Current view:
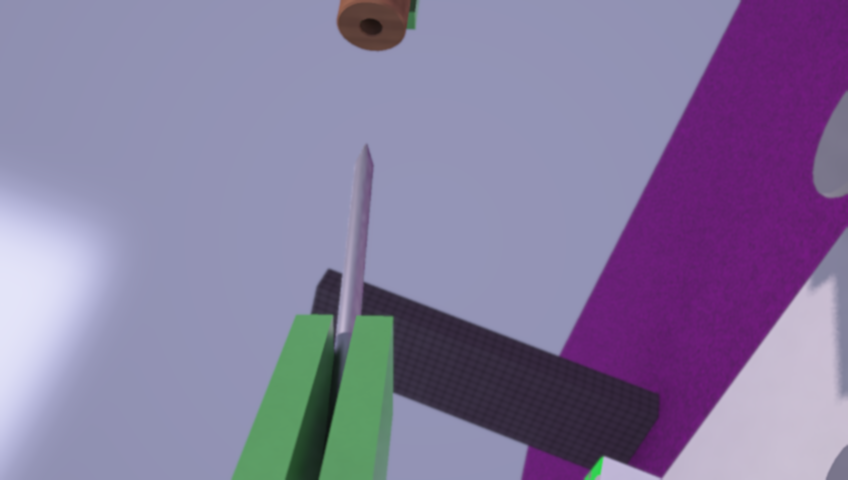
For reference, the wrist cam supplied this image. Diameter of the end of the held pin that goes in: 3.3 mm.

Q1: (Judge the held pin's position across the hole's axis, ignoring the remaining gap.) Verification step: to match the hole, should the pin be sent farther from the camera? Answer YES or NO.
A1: YES
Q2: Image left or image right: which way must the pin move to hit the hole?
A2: Image left
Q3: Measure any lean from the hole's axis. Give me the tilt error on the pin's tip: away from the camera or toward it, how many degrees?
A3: Away from the camera, 8°
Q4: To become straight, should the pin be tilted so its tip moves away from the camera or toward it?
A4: It should be tilted so its tip moves toward the camera.
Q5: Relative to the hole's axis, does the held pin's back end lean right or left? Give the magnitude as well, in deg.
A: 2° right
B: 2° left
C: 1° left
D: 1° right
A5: A
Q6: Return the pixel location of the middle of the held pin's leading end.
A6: (366, 144)
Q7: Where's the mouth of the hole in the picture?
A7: (371, 27)
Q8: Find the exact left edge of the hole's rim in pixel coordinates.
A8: (359, 25)
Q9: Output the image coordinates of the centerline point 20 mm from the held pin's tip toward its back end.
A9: (357, 235)
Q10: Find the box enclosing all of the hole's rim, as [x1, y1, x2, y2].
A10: [359, 19, 382, 35]
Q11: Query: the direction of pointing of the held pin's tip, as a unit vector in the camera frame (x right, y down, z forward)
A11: [0.02, -0.79, 0.61]
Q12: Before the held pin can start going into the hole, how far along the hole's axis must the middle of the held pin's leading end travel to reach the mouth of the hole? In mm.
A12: 27.9 mm
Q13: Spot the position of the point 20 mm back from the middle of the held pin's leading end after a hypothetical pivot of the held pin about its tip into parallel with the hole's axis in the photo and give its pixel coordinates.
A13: (350, 244)
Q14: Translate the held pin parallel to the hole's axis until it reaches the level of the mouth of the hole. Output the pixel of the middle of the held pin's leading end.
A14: (385, 27)
